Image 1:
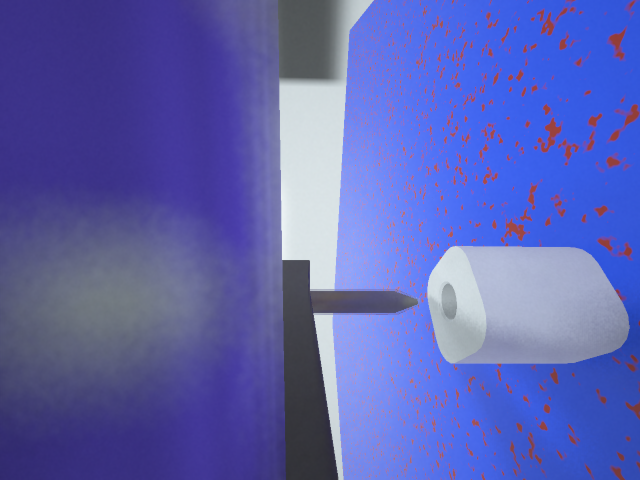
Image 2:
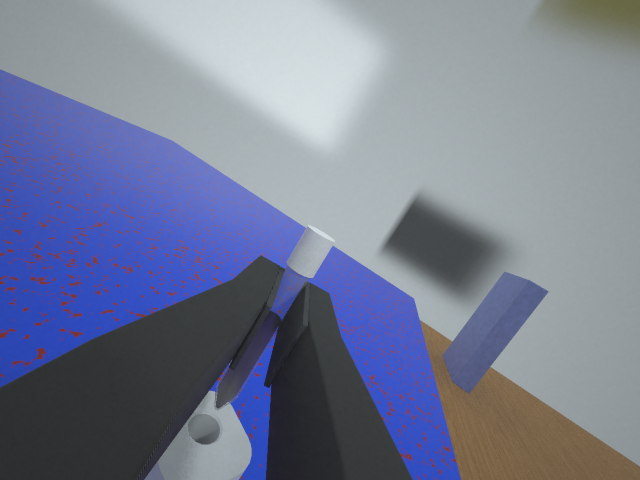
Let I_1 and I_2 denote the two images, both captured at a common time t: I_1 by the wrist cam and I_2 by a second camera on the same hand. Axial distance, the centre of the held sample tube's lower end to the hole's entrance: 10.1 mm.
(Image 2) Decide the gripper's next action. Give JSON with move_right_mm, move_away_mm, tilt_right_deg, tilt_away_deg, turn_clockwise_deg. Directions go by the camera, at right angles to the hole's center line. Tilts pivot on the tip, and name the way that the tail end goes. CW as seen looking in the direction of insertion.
{"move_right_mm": -0.1, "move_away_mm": 0.5, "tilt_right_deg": 0, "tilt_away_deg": 0, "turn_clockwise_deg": 0}
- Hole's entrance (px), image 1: (447, 301)
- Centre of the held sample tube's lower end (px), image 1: (419, 301)
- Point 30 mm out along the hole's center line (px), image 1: (362, 300)
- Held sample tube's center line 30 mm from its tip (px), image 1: (333, 301)
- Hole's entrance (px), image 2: (205, 426)
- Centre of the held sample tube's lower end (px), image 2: (217, 407)
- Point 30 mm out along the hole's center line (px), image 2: (242, 365)
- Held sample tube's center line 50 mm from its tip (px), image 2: (282, 298)
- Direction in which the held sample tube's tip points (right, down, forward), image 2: [-0.51, 0.85, 0.15]
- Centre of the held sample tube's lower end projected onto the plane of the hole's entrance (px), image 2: (204, 428)
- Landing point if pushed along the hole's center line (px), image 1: (447, 301)
